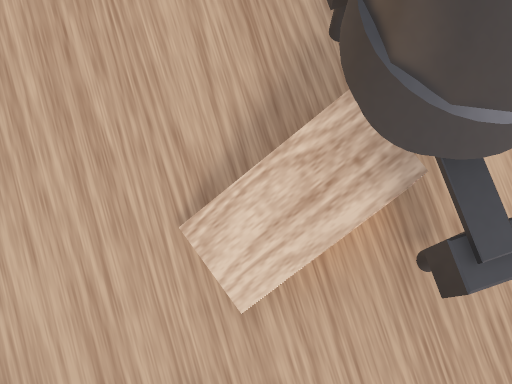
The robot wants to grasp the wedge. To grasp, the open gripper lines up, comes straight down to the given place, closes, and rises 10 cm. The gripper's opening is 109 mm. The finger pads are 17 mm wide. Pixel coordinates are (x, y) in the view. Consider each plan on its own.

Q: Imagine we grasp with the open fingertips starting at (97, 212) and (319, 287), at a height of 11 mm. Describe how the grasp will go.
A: A finger catches its edge, and pushes it aside.

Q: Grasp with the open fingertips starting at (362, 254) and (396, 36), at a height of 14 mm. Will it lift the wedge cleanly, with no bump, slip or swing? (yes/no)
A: no

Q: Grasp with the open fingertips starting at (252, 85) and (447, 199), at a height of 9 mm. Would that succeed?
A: Yes

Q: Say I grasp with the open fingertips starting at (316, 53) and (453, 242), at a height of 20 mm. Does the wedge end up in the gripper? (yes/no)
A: yes

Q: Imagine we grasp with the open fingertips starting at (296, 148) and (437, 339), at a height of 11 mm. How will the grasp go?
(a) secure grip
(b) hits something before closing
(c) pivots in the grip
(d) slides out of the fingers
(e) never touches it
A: b

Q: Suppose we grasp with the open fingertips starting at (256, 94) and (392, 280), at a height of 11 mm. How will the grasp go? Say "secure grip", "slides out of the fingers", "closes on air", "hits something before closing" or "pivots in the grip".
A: secure grip

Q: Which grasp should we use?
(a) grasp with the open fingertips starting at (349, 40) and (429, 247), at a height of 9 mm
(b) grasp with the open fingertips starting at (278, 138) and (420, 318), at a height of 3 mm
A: (b)

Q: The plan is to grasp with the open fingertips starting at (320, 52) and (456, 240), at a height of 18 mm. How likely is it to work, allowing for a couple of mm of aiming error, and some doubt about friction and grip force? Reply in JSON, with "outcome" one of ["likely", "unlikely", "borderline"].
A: {"outcome": "likely"}

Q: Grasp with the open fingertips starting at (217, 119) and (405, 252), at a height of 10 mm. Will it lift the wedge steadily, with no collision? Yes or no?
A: Yes
